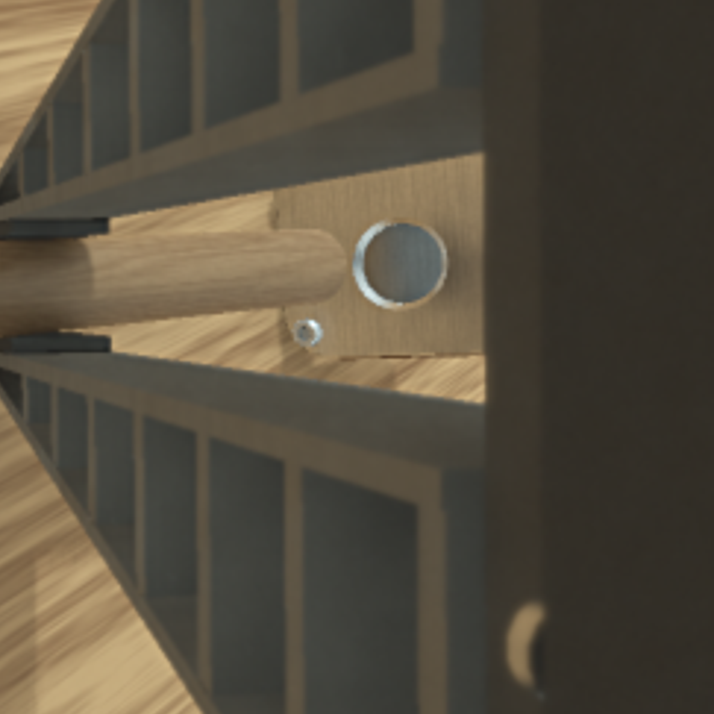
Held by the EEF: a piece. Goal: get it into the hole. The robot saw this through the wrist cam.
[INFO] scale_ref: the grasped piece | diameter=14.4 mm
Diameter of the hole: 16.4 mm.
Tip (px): [311, 266]
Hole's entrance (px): [398, 263]
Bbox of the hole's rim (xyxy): [359, 223, 440, 303]
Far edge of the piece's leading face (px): [277, 267]
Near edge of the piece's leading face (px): [346, 265]
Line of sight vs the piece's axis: 32 degrees
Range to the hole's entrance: 24.1 cm
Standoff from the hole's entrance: 25 mm
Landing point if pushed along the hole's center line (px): [374, 264]
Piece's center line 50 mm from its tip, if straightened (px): [152, 271]

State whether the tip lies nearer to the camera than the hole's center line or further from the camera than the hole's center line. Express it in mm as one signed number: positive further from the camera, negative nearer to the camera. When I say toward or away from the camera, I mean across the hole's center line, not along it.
+5

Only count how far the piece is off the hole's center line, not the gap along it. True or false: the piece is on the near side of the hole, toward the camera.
False

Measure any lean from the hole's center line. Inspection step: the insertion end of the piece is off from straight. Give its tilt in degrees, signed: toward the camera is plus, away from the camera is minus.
4°

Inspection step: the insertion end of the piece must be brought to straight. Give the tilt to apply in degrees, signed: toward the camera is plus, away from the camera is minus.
-4°

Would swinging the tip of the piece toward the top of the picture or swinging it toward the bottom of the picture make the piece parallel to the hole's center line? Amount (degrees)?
Down, 1 degree
